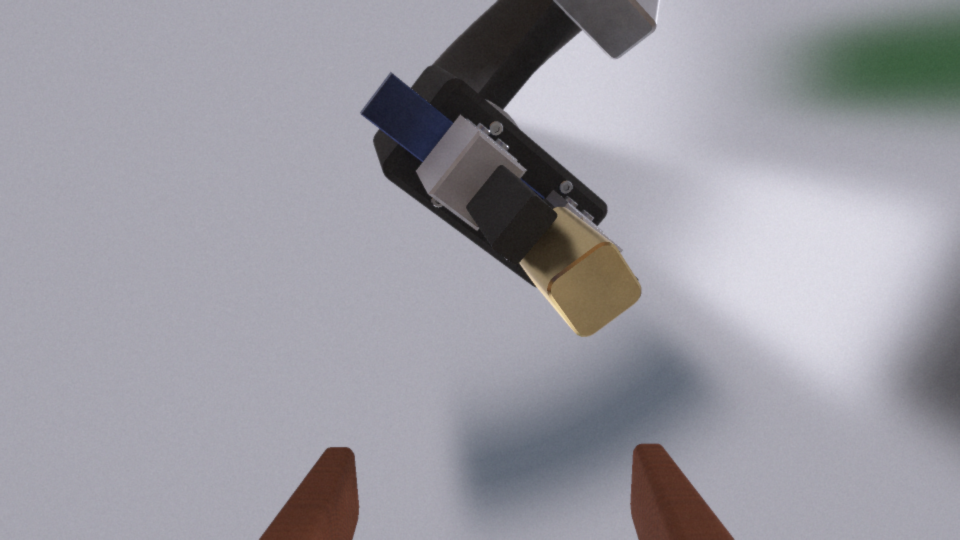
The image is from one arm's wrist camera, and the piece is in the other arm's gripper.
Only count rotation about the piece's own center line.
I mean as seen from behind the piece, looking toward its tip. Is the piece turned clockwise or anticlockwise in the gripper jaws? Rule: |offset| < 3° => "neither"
Anticlockwise
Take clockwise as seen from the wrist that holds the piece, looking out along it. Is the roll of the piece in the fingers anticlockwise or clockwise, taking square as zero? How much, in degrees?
Anticlockwise, 15°
